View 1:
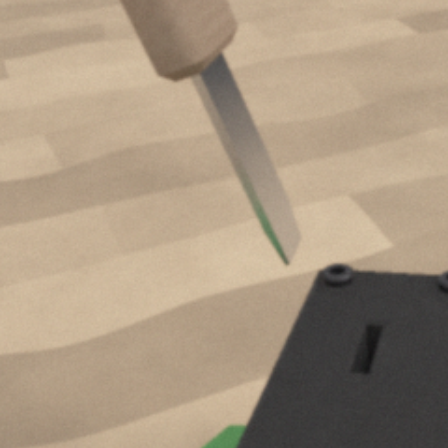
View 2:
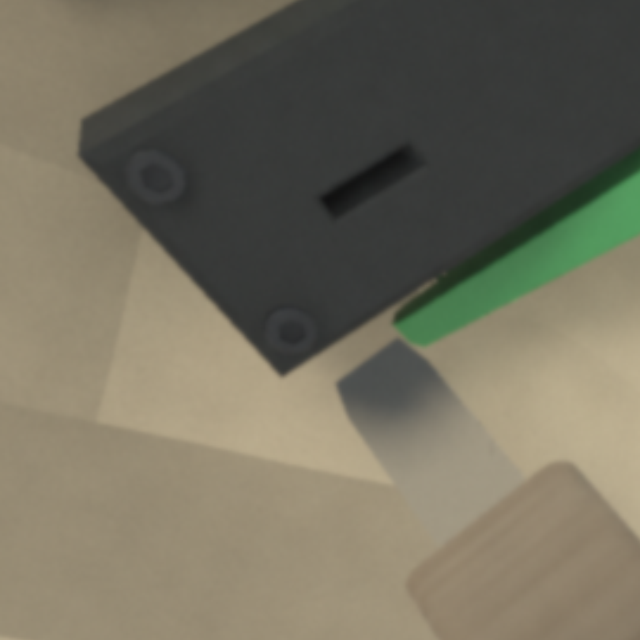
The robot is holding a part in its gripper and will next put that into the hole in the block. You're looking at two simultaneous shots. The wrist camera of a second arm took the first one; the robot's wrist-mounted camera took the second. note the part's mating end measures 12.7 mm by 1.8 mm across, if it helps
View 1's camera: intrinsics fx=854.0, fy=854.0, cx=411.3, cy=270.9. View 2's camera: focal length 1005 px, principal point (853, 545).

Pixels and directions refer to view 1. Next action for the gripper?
Tilt the part's rear end 17 degrees right and 5 degrees towards the camera, pivoting on its tip. Twist it 4 degrees clockwise, as seen from its rear end. Move the part 11.5 mm right and 19.7 mm towards the camera. Then guide it straight in.
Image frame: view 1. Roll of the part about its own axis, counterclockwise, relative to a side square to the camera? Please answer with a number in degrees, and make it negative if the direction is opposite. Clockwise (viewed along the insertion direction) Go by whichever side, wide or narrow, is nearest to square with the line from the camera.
-23
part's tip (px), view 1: (293, 251)
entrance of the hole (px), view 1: (366, 345)
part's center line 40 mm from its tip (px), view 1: (200, 50)
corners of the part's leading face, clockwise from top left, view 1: (297, 239), (301, 237), (290, 264), (285, 265)
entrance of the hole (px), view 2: (373, 181)
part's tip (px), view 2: (368, 361)
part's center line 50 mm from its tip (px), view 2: (539, 587)
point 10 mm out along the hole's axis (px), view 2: (389, 193)
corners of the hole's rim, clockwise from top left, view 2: (319, 198), (410, 143), (426, 165), (336, 221)
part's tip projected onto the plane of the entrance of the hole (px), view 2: (356, 344)
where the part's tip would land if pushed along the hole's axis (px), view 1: (298, 292)
